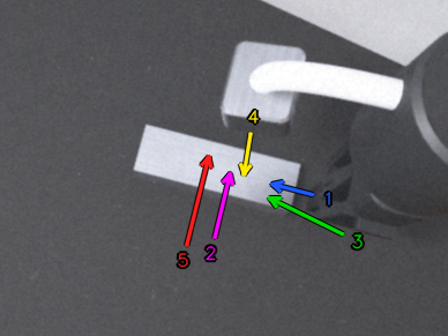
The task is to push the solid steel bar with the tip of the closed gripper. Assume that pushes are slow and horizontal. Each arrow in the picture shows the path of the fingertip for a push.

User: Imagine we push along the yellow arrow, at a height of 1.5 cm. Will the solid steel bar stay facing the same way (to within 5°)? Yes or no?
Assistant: No
